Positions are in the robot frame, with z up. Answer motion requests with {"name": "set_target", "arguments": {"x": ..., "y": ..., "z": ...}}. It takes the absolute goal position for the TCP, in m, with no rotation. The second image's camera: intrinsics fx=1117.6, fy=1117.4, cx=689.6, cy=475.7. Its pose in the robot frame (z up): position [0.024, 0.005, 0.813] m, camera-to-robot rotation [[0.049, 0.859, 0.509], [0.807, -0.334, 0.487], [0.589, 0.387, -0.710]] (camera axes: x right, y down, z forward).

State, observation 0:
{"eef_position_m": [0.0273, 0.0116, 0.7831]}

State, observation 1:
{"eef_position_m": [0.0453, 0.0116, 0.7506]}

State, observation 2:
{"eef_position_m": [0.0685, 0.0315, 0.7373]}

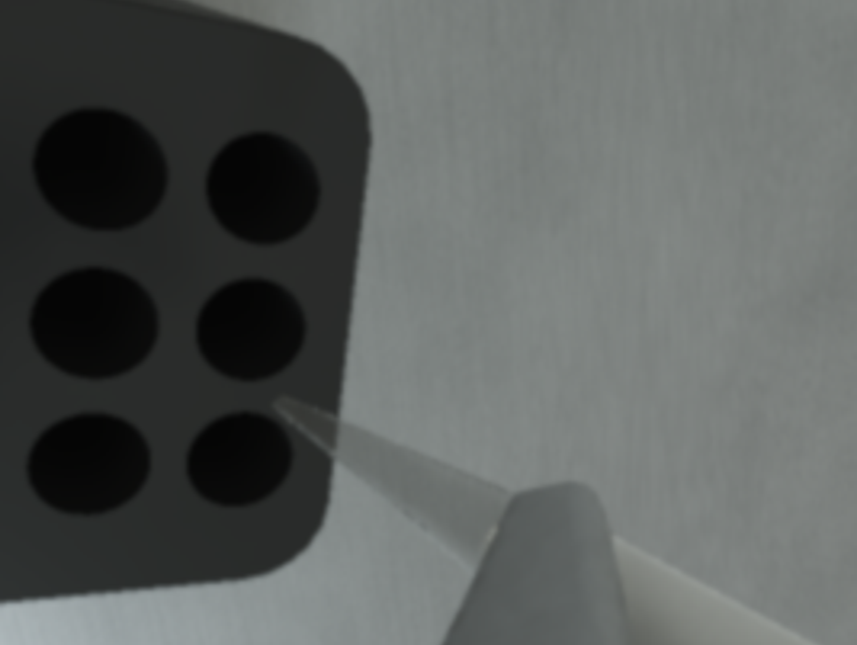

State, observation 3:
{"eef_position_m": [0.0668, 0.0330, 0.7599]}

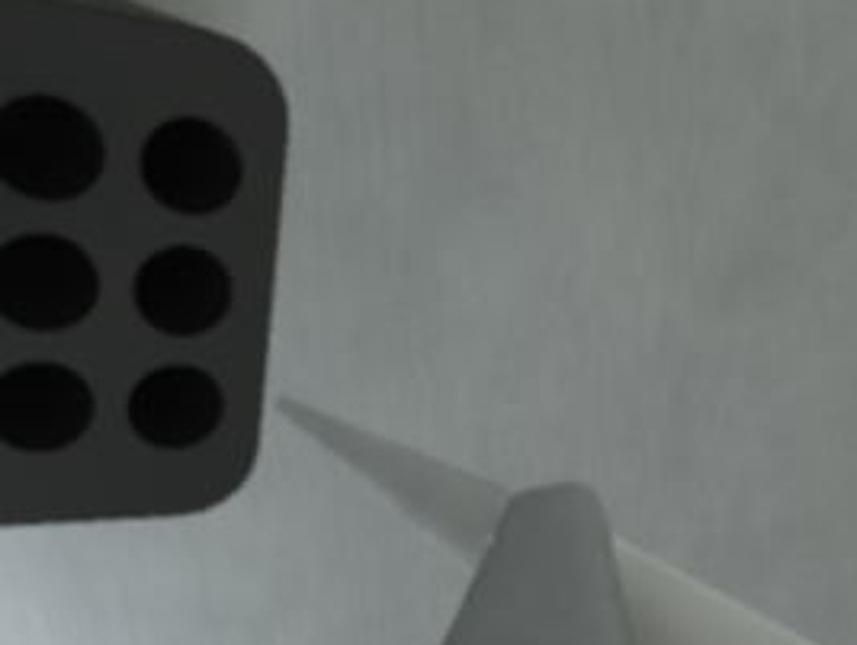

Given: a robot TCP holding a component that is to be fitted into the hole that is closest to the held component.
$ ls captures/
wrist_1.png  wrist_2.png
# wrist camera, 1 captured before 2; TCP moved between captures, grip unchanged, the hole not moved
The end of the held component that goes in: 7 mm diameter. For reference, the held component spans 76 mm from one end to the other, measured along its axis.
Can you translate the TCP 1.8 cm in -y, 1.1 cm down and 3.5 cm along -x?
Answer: {"name": "set_target", "arguments": {"x": 0.0318, "y": 0.0150, "z": 0.7489}}
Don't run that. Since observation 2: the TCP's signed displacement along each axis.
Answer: [-0.0017, 0.0015, 0.0226]
